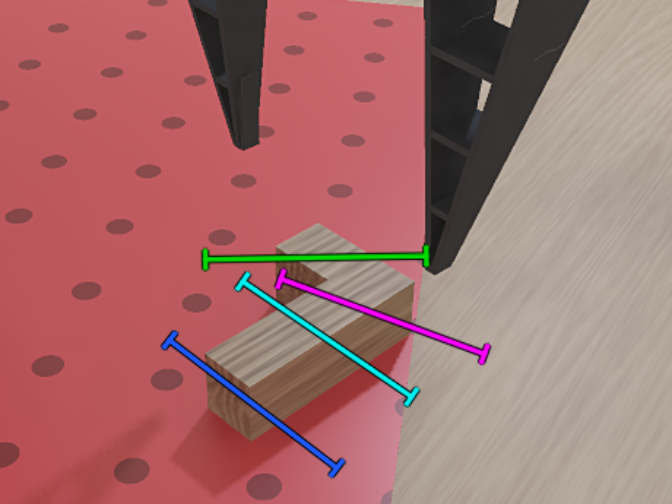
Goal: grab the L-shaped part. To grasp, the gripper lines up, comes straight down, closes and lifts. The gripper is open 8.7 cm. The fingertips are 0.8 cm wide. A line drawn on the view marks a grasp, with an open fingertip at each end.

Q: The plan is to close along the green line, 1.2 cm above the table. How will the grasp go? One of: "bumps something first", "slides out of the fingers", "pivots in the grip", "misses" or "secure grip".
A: slides out of the fingers
